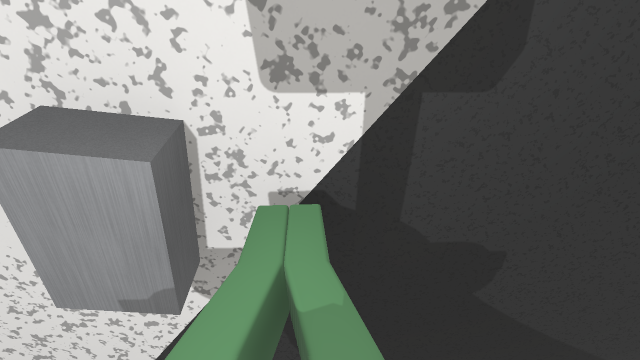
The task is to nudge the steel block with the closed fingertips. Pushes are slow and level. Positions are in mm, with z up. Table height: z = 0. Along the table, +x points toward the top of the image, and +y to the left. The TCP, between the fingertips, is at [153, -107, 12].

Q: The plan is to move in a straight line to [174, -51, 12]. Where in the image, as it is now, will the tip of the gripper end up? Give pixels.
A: [96, 181]

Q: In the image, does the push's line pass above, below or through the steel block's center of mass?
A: Above it

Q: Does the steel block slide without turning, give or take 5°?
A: No.

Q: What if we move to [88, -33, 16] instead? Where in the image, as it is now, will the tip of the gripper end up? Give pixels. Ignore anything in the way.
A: [126, 352]

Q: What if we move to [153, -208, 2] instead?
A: [574, 210]

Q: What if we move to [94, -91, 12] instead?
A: [260, 332]
